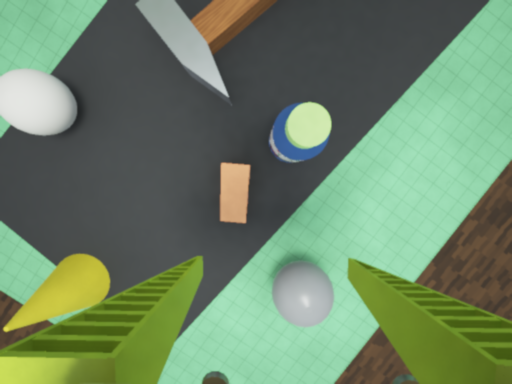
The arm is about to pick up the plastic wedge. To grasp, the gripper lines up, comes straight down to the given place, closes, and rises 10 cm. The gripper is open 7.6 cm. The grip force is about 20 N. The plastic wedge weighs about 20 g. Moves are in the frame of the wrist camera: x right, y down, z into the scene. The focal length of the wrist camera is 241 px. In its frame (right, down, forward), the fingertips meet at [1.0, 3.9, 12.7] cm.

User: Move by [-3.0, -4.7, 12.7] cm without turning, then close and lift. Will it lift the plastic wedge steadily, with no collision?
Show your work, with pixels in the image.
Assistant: Open fingertips: [201, 184] and [273, 185]
Their height above the table: 0.2 cm
Way in: clear.
The fingers overlap it by 1.7 cm from their tips.
Width at the pads: 2.7 cm
Once gripped, the pads press on it head-on.
Weight: about 20 g
Center of mass: [235, 186], 0.1 cm horizontally from the middle of where it's gripped
The pads can hold that.
Answer: Yes
